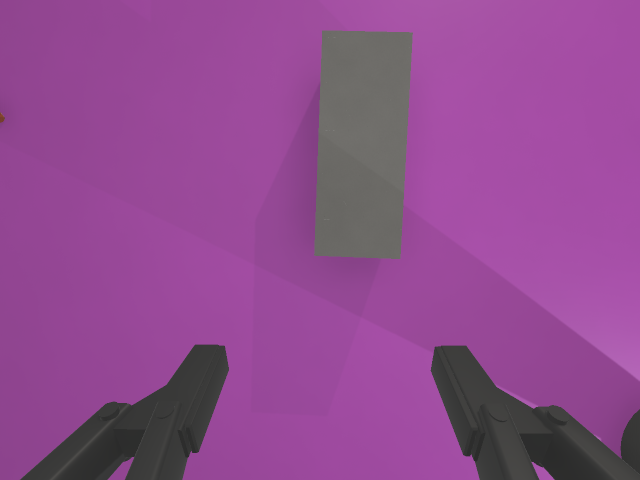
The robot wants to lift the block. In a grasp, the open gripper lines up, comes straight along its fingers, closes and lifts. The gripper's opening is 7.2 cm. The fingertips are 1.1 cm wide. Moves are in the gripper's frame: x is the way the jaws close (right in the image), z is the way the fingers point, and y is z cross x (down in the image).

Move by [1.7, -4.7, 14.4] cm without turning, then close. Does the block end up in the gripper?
Yes.

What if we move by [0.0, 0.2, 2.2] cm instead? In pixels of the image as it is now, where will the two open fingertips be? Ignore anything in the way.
[243, 323] and [415, 323]

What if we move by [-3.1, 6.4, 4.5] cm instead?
[212, 383] and [337, 383]

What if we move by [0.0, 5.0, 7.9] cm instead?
[273, 324] and [384, 324]

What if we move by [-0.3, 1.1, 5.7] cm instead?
[255, 294] and [390, 294]
